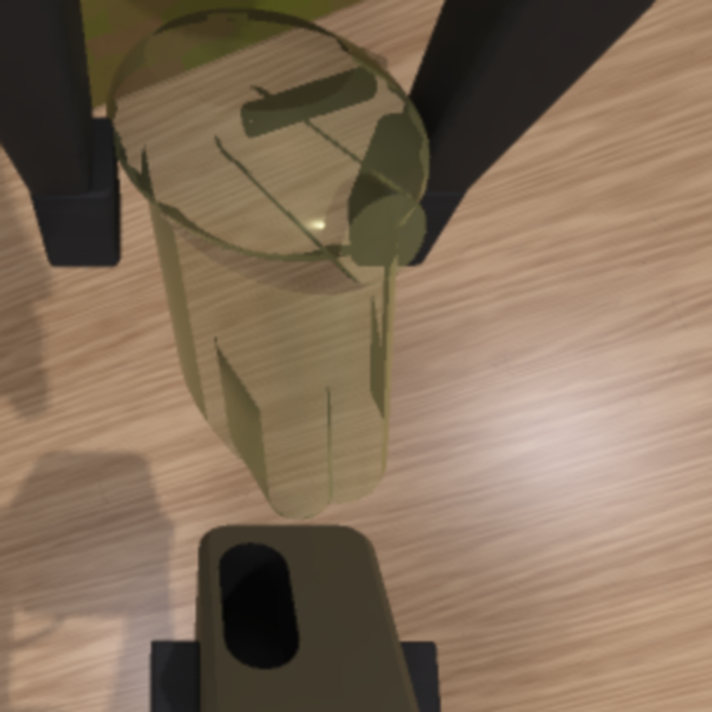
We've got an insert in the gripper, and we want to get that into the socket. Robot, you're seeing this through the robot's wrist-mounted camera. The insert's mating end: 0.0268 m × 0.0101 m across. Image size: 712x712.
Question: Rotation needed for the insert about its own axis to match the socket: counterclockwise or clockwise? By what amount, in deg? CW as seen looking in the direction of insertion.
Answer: clockwise, 18°
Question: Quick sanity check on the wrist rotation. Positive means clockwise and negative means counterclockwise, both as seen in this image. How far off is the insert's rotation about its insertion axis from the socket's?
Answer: -18°
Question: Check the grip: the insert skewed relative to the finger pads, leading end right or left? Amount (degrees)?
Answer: right, 10°
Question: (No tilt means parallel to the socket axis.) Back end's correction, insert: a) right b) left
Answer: a
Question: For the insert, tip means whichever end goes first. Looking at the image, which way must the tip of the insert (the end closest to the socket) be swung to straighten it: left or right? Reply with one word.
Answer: left
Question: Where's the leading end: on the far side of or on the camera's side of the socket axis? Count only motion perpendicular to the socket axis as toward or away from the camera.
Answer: far side
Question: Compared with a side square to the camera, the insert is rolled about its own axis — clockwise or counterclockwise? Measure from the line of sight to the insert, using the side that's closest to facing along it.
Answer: counterclockwise
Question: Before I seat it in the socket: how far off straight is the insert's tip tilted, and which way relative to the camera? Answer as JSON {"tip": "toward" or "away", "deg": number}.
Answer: {"tip": "away", "deg": 6}
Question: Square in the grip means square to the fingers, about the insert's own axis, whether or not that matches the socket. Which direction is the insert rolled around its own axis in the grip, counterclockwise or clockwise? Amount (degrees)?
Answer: counterclockwise, 18°
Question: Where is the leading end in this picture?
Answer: (278, 465)
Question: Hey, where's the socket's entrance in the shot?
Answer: (257, 601)
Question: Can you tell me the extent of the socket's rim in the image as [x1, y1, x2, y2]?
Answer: [218, 543, 299, 668]
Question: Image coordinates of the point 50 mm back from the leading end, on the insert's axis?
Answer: (251, 172)
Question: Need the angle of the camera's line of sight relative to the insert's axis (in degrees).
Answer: 45°
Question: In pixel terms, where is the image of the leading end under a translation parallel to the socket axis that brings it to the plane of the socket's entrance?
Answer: (262, 586)
